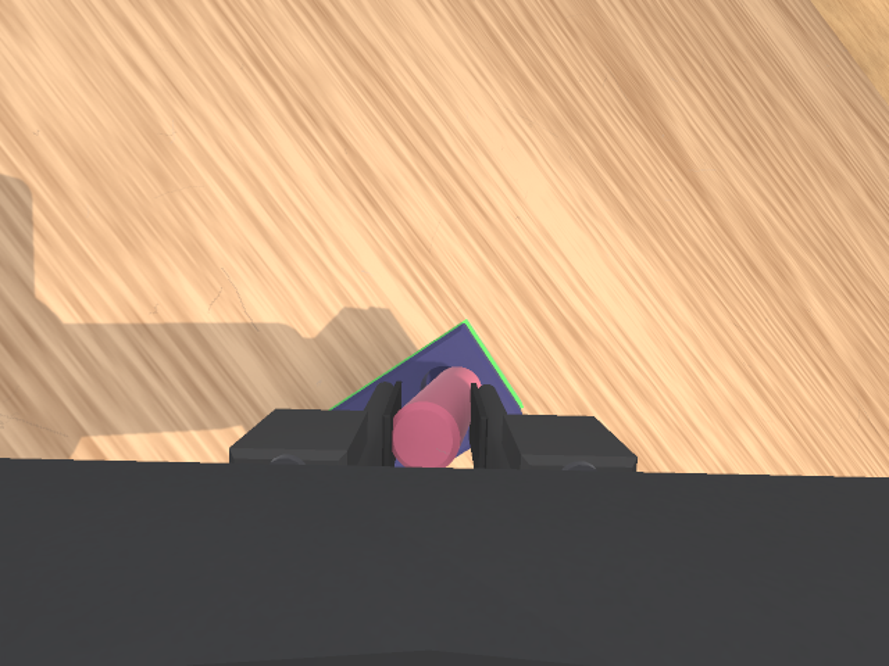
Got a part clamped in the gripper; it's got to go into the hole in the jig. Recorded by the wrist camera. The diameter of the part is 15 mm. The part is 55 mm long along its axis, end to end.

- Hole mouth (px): (443, 389)
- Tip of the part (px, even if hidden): (458, 389)
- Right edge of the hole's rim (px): (467, 390)
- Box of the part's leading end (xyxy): [439, 370, 478, 409]
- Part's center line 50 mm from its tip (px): (427, 433)
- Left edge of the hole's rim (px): (420, 389)
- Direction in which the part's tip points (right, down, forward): [0.16, -0.07, 0.98]
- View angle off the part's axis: 13 degrees
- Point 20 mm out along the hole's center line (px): (437, 400)
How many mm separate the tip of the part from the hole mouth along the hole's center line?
Unclear from nearly end-on: about 0 to 15 mm. A look from the side would help.
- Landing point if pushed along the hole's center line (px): (459, 386)
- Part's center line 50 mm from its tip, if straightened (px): (444, 424)
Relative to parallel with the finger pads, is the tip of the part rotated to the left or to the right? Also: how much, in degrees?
Right, 10 degrees
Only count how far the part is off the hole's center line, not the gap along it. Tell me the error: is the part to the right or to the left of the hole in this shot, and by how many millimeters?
To the right, 5 millimeters
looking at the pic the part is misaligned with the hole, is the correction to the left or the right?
to the left
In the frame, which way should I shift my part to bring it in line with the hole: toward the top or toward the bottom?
bottom
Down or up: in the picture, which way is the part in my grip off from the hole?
up
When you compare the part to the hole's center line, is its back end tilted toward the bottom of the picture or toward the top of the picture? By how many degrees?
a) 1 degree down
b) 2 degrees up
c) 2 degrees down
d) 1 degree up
c
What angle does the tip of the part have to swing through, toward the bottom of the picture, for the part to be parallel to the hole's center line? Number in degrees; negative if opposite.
2
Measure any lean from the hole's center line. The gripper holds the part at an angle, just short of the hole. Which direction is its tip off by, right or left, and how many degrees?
Right, 4 degrees
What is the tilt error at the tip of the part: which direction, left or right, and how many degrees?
Right, 4°
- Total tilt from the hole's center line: 5 degrees
